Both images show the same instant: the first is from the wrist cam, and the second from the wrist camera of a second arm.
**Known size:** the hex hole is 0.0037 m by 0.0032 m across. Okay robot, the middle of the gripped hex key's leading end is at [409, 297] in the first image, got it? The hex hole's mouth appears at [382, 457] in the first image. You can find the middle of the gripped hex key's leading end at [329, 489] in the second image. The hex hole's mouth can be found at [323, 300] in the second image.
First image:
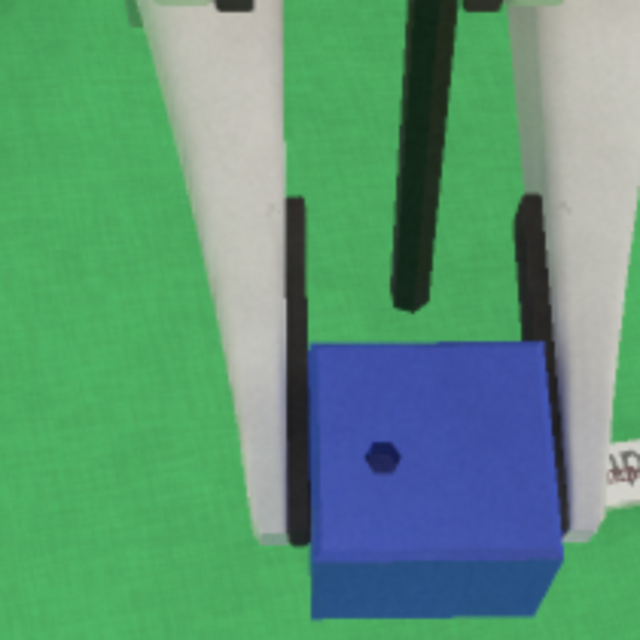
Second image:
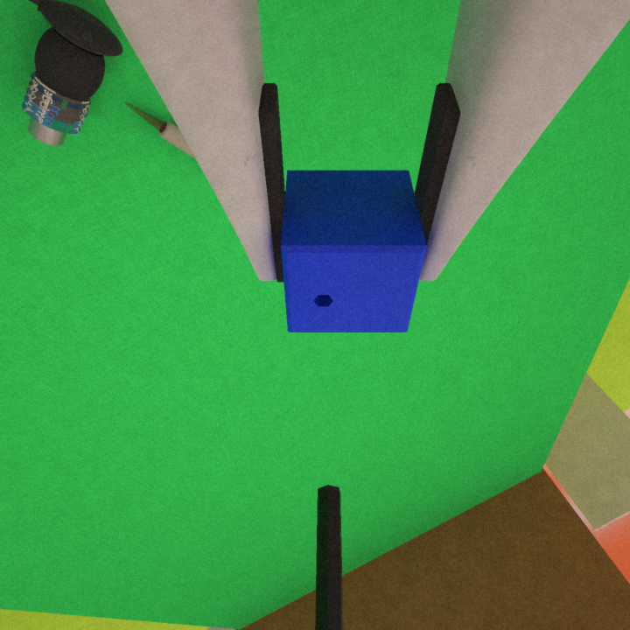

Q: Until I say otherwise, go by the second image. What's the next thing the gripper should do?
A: Swing the gripped hex key's rear end 6 degrees to the far side, pivoting on its tip. Roll it 22 degrees counterclockwise, as seen from its rear end. Move the gripped hex key 1 mm left and 1 mm to the far side. Then slide it straight in.
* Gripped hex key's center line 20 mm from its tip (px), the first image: [420, 152]
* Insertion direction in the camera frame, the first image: [0.00, 0.50, 0.86]
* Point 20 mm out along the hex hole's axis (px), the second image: [324, 395]
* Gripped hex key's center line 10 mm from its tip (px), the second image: [329, 573]
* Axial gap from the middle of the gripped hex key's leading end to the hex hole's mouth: 35 mm
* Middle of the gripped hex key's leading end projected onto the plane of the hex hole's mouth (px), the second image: [326, 295]
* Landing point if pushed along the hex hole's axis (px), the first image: [387, 444]
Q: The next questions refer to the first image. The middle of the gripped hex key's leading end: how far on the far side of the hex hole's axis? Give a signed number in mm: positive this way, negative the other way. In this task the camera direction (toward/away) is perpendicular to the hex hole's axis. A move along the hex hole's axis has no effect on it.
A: 1
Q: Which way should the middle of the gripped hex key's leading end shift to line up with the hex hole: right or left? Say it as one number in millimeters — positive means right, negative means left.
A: 0
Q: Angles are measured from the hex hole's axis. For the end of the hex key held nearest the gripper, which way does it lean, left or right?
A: left
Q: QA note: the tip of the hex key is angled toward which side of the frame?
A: Right
